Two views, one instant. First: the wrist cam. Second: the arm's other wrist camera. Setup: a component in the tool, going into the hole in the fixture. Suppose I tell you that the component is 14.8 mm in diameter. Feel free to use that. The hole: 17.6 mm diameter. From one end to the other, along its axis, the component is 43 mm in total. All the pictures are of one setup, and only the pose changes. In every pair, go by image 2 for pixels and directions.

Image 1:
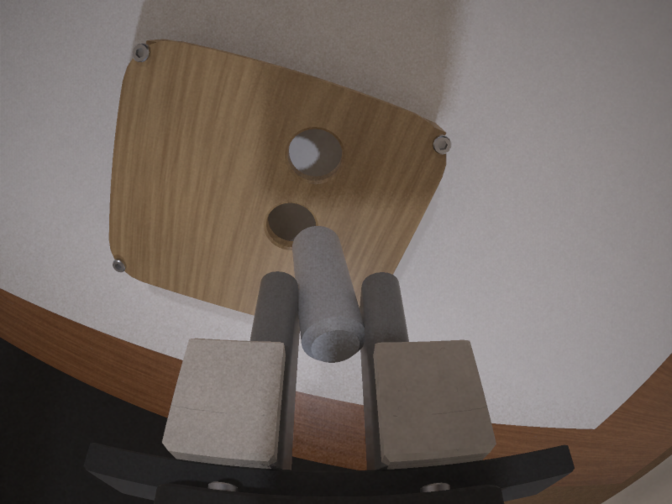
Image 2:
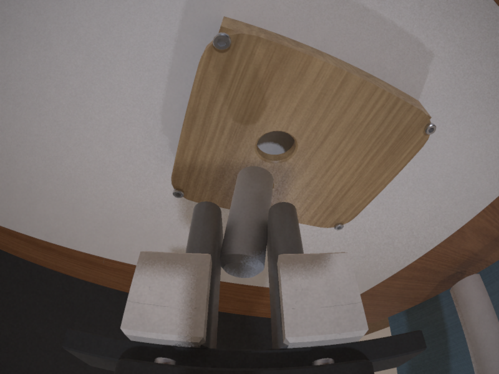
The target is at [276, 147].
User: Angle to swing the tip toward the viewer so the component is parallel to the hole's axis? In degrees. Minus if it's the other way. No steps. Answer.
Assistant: 3

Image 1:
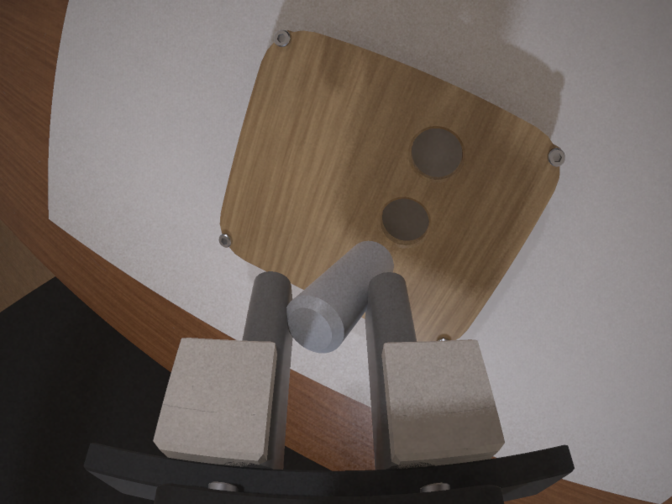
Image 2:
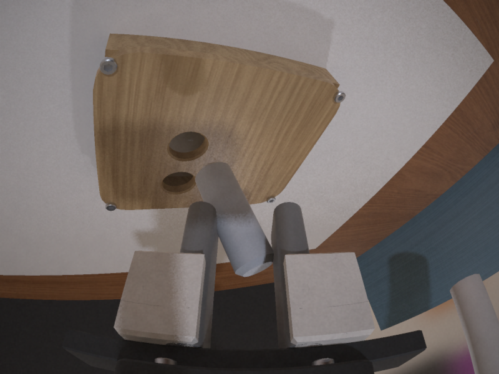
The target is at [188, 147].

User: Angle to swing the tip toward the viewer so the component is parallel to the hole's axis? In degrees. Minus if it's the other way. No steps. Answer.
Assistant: -4

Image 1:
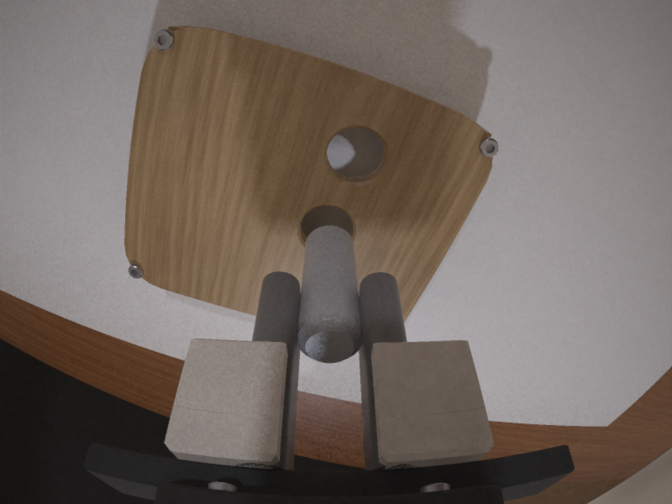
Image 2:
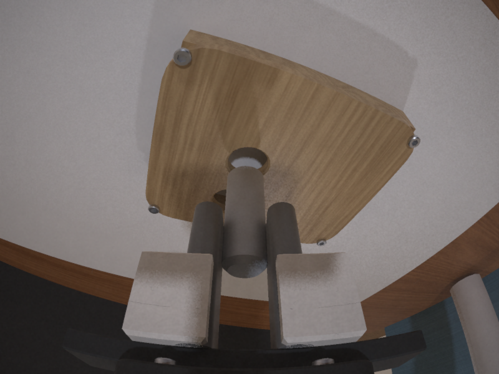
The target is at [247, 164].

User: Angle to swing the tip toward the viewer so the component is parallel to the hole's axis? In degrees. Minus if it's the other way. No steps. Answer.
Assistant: 0

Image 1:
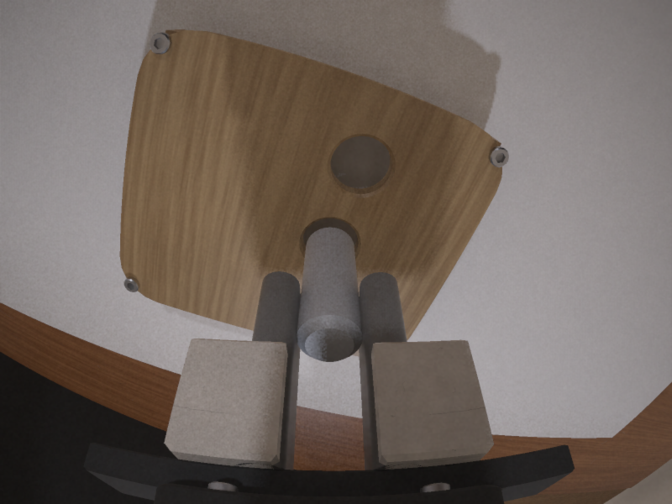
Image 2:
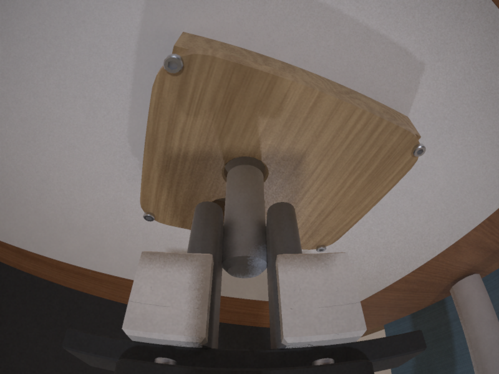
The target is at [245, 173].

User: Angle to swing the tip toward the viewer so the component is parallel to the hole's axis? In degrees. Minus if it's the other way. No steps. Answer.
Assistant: 0
